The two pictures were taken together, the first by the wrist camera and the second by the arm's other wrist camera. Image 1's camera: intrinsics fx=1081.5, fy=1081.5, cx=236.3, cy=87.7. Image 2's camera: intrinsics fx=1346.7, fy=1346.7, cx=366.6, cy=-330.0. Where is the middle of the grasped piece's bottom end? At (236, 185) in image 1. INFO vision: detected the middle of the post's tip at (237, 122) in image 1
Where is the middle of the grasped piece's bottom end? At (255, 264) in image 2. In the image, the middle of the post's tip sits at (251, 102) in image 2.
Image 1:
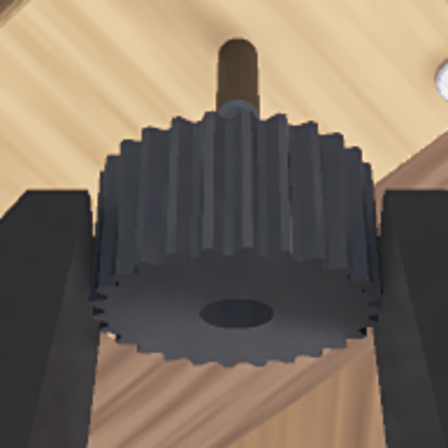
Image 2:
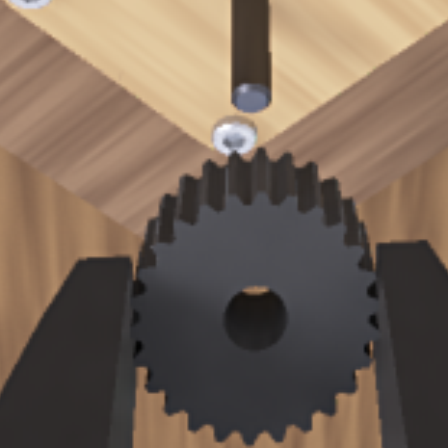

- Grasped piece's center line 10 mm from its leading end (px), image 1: (236, 283)
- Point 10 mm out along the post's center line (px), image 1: (238, 166)
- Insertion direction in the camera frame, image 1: [0.00, -0.43, 0.90]
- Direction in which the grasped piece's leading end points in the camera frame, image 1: [0.00, -0.82, 0.57]
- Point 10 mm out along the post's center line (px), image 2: (252, 167)
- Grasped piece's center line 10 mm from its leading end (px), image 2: (255, 305)
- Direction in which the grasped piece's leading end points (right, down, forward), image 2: [-0.09, 0.01, 1.00]
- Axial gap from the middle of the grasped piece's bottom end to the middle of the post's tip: 20.2 mm
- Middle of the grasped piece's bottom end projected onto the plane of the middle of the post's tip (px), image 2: (253, 122)
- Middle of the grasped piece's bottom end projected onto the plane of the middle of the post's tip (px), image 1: (236, 93)
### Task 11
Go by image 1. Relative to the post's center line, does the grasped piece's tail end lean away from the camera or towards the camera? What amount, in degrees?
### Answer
Away, 29.6 deg
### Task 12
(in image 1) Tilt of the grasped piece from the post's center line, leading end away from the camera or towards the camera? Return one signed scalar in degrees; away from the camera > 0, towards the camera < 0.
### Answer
-29.6
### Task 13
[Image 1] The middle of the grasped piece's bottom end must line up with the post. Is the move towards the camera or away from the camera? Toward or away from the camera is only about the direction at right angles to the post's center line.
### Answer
Away
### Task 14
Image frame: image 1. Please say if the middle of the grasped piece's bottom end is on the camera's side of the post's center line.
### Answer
Yes
